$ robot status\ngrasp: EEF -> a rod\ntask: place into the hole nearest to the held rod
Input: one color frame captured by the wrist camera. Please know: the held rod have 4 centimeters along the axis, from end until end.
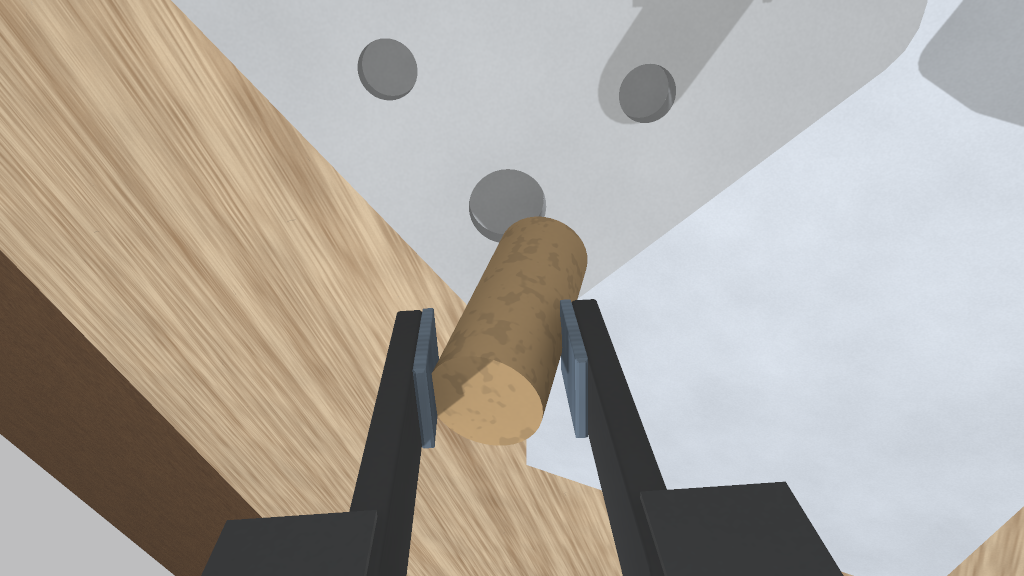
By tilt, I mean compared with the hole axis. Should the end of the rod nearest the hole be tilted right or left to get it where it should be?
left

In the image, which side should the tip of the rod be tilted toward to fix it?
Left

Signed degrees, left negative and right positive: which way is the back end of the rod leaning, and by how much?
-18°

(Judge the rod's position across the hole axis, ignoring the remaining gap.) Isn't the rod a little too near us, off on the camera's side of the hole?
No

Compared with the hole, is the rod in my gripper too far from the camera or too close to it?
It's too far from the camera.

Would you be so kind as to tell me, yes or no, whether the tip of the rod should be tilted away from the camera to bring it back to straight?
Yes

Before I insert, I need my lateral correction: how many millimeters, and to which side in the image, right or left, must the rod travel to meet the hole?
5 mm, left

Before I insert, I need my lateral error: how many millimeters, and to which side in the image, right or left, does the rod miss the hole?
5 mm, right

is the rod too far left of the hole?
no
